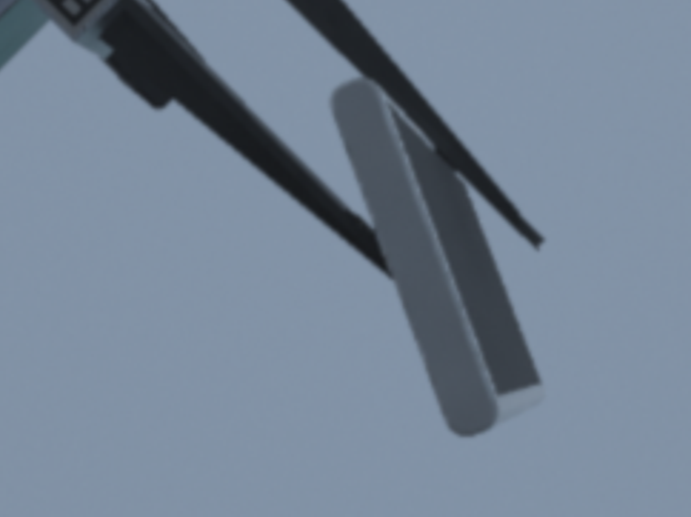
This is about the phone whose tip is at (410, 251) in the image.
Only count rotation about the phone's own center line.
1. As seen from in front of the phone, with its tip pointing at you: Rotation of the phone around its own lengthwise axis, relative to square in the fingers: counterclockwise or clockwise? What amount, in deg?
24° clockwise
